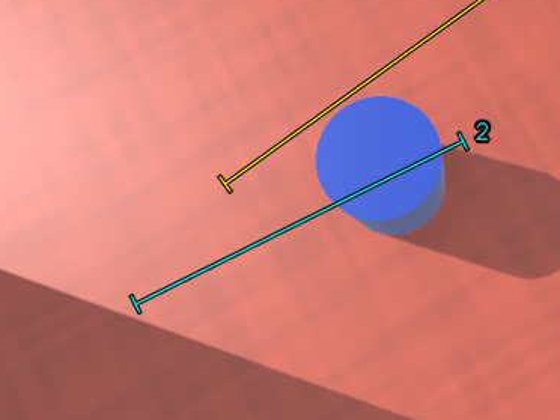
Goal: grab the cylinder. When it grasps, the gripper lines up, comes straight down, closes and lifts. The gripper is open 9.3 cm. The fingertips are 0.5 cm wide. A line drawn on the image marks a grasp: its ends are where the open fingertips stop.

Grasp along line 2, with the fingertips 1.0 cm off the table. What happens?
It's held firmly, and lifts cleanly.
